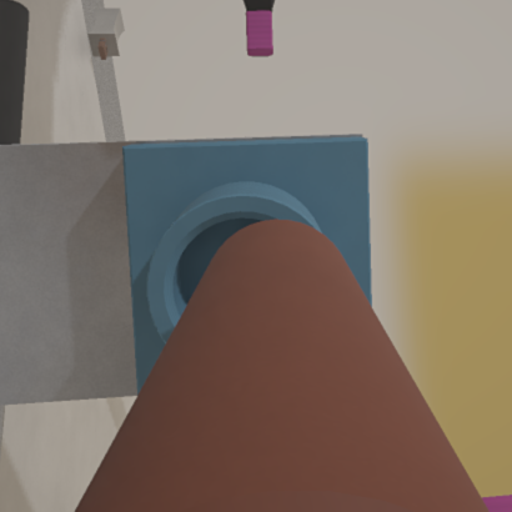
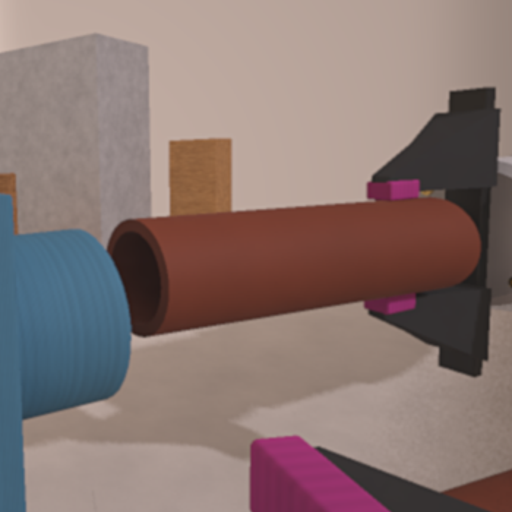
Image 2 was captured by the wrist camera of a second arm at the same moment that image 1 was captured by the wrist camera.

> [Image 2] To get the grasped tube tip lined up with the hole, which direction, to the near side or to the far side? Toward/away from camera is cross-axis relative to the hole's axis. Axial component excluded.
Far side
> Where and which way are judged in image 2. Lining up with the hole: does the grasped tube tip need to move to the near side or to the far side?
Far side
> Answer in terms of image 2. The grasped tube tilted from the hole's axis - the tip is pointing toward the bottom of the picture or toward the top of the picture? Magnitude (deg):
Up, 2°
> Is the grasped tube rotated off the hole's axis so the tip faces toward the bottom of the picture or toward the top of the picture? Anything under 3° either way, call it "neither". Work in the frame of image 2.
neither
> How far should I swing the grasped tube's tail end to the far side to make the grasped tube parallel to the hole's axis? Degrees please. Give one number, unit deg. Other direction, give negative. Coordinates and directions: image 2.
2
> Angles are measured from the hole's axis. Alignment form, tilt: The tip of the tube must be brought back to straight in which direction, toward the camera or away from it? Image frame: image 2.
The tip must be brought back 2° toward the camera.
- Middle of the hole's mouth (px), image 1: (243, 288)
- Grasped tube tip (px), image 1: (278, 292)
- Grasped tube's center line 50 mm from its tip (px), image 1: (279, 357)
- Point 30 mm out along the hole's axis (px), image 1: (239, 322)
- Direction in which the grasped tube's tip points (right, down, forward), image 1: [-0.09, -0.06, 0.99]
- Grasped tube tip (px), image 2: (133, 277)
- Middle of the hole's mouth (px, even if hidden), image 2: (84, 312)
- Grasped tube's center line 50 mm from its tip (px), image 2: (266, 261)
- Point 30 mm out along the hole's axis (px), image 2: (169, 297)
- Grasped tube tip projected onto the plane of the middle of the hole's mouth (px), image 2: (87, 284)
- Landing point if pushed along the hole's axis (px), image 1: (277, 277)
